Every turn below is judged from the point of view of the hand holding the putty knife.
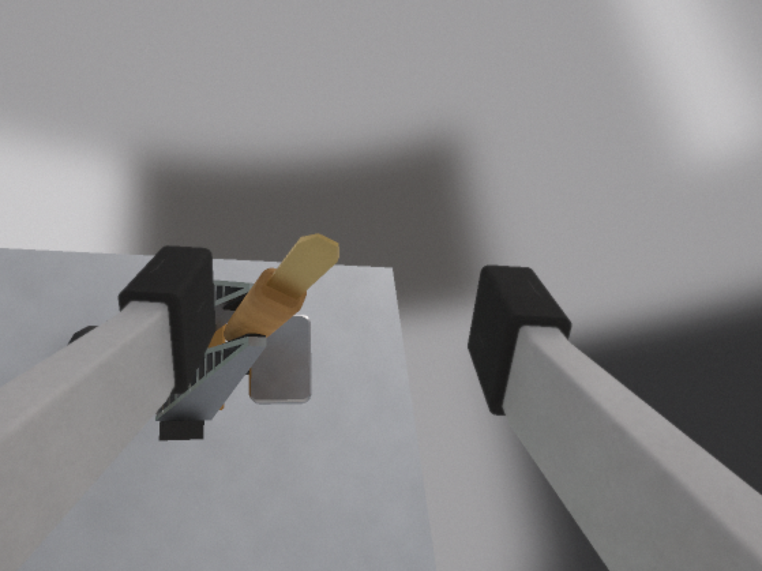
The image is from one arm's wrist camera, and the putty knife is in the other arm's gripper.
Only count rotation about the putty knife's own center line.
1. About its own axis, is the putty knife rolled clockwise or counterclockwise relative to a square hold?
Counterclockwise
